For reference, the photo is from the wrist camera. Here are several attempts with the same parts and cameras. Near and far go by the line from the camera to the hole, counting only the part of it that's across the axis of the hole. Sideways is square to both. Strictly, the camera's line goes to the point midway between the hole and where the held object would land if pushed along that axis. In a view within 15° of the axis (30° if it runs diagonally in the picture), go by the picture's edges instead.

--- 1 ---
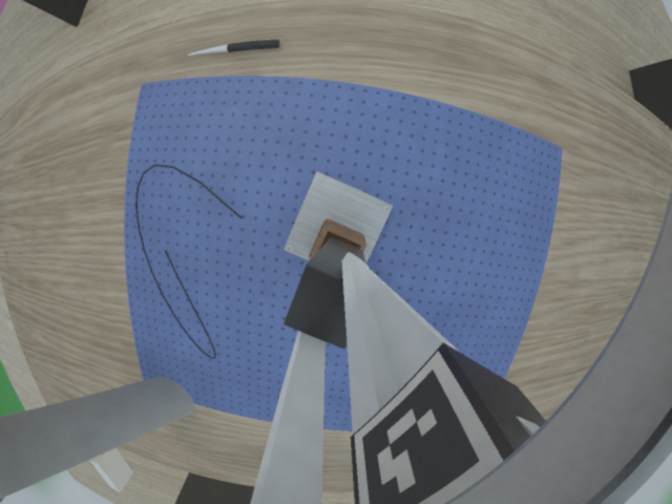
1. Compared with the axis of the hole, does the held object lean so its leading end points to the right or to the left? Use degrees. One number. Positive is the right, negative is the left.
4.2

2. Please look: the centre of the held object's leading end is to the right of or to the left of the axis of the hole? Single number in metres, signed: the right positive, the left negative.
0.003

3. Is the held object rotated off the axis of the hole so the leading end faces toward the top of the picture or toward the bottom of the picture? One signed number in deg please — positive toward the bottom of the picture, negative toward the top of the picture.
3.9

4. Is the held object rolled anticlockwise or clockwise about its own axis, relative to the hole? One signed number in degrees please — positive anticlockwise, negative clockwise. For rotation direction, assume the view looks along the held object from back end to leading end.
1.9
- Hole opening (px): (337, 254)
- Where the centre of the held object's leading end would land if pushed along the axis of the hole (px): (340, 256)

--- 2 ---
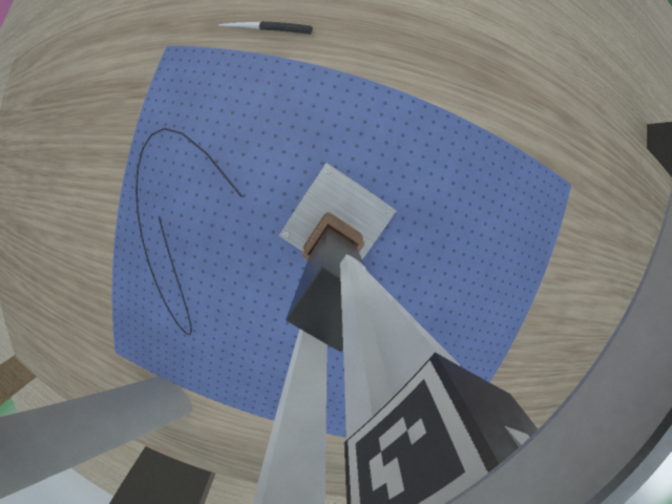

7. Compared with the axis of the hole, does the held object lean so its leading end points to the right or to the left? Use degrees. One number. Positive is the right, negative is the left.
0.0

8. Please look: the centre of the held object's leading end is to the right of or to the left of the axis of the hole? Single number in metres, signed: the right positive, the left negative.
0.000

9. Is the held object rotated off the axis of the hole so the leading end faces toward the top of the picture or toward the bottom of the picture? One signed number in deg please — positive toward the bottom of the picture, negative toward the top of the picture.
0.0

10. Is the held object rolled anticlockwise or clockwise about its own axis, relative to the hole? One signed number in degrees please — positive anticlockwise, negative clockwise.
0.0
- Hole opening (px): (332, 249)
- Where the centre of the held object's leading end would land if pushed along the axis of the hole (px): (332, 249)

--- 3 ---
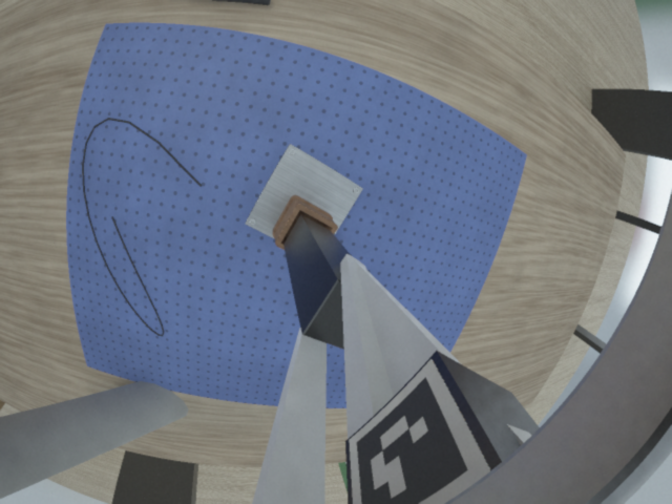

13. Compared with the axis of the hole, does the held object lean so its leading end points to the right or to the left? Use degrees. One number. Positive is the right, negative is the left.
-0.4

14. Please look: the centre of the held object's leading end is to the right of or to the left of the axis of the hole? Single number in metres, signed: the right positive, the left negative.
0.000

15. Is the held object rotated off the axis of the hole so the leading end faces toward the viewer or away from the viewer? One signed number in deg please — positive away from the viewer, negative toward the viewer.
0.0

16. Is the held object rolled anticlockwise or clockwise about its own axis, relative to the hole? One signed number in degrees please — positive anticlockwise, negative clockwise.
0.0
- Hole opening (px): (306, 235)
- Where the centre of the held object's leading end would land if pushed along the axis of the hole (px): (306, 235)
